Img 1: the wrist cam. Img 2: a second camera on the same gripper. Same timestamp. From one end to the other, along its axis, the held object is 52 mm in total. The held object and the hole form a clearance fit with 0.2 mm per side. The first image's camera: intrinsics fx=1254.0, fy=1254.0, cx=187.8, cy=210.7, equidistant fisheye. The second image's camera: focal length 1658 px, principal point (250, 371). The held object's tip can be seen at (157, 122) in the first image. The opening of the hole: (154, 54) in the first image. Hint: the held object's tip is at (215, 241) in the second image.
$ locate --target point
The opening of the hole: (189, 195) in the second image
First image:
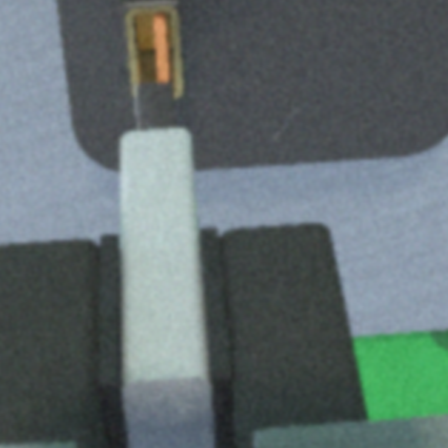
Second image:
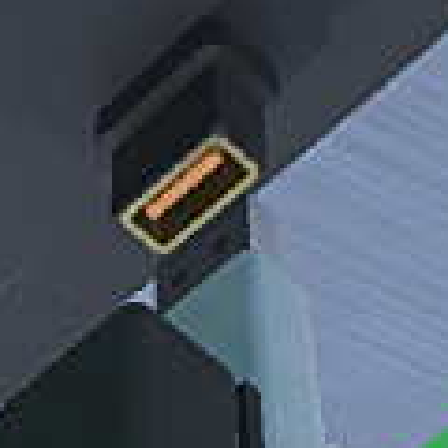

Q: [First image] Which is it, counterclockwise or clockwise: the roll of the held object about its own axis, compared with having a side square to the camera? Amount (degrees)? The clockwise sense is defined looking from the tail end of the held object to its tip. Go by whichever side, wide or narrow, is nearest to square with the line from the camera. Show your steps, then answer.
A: Across its tip, its midline runs from (139, 124) to (175, 121)
Square to the camera, that would run from (139, 123) to (175, 122)
So it's rolled about 2° counterclockwise
Final answer: 2° counterclockwise
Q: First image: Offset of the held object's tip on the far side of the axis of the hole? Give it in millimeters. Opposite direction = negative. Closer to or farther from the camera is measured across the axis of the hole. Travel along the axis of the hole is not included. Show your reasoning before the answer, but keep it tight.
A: The first image: tip at (157, 122), hole at (154, 54)
The second image: tip at (215, 241), hole at (189, 195)
Let g be the gap along the axis, d the offset away from the first image's camera, and s the offset to the right in the first image
s ≈ 0.0 mm
In the first image it looks 8.5 mm out along the axis: 0.51 g + 0.86 d = 8.5
In the second image it looks 4.3 mm out along the axis: 0.52 g - 0.57 d - 0.64 s = 4.3
Solving: g = 11.6 mm, d = 3.0 mm
Final answer: 3.0
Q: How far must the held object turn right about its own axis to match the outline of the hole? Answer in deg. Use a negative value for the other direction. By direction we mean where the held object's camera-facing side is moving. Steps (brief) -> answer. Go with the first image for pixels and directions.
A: Across its tip, its midline runs from (139, 124) to (175, 121)
Matched to the hole, that would run from (139, 124) to (175, 121)
So it's rolled about 0°
Final answer: 0
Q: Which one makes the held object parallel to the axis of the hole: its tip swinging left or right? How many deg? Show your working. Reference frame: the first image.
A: Tip at (157, 122)
50 mm back along its center line: (170, 422)
If it were straight, that would be at (170, 422)
The difference has a component of 0.0 px right
At about 10.79 px/mm, that's 0.0 / 10.79 = 0.0 mm
Its tail end leans asin(0.0 / 50) = 0° that way
Final answer: 0°
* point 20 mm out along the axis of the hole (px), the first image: (158, 141)
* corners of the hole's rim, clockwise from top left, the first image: (132, 13), (170, 11), (176, 93), (139, 95)
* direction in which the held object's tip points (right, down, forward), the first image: [-0.04, -0.61, 0.79]
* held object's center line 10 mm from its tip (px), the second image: (218, 304)
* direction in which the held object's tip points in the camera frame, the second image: [-0.04, -0.61, 0.79]
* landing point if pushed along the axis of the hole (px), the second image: (212, 177)
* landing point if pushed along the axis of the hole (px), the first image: (155, 74)
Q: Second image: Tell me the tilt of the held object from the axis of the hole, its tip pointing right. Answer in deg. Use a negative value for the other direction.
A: 0
